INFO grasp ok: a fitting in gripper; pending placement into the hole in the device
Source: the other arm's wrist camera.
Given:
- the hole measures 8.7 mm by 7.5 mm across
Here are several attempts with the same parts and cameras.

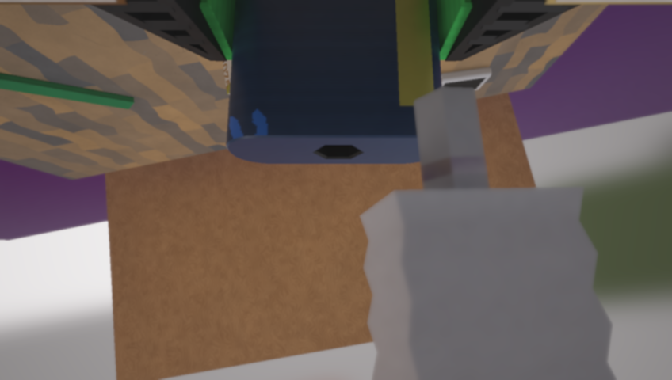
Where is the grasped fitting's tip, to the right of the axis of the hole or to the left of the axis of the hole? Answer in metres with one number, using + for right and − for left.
0.0153

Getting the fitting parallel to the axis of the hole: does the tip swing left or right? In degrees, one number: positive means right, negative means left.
3

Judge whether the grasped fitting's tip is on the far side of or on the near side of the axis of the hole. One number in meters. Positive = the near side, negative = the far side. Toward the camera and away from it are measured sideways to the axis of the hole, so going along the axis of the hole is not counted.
0.0249
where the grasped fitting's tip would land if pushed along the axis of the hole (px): (443, 80)

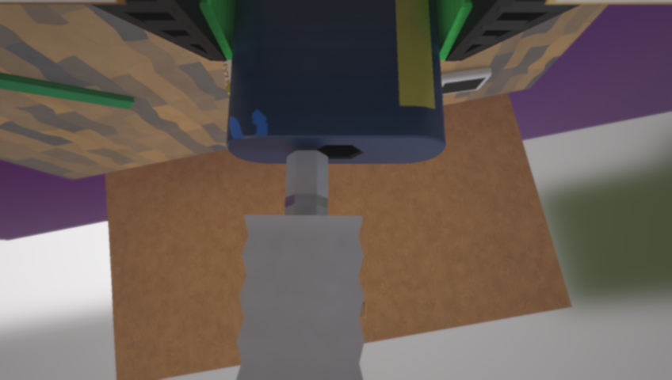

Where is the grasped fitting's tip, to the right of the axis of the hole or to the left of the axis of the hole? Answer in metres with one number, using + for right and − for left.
-0.0057

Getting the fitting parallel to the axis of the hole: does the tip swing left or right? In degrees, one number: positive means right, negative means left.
0

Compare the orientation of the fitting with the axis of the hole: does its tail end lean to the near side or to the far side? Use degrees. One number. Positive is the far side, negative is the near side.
0

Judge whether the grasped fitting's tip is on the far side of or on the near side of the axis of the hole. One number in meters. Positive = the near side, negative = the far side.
0.0008
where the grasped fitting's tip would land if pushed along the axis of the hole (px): (307, 150)

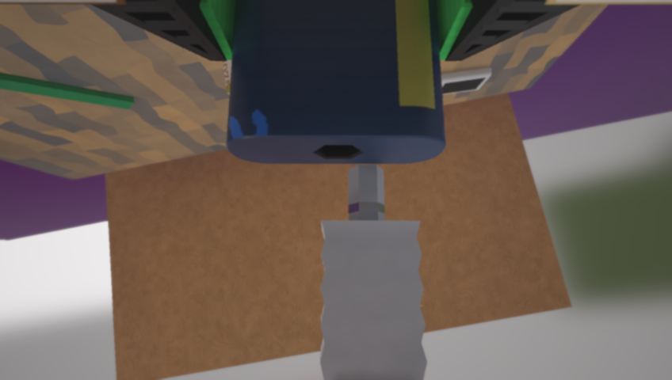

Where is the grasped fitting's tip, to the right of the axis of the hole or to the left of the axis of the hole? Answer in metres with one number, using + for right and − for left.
0.0055

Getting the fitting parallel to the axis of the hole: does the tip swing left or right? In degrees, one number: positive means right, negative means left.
0

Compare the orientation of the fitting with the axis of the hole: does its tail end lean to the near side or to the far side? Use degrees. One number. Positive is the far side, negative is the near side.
0

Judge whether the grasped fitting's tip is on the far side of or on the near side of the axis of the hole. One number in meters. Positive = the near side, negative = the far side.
-0.0108
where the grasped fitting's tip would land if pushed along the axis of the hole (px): (365, 168)
